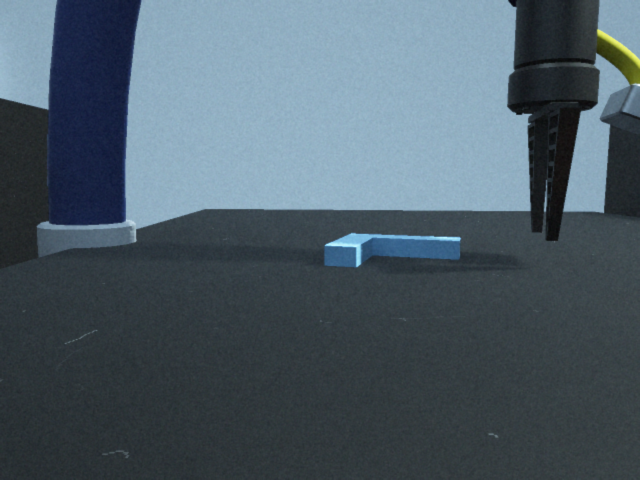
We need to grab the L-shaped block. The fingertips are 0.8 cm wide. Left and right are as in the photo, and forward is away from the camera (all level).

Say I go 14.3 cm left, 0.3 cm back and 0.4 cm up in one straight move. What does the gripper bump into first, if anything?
Nothing
